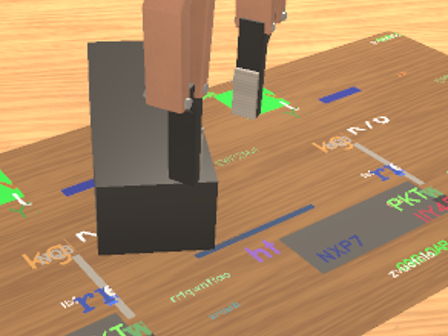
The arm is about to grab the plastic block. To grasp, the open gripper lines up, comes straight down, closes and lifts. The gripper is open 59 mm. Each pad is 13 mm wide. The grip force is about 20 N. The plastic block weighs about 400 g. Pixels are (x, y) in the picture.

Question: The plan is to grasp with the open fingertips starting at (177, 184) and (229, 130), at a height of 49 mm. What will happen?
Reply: The fingers miss it, and close on air.
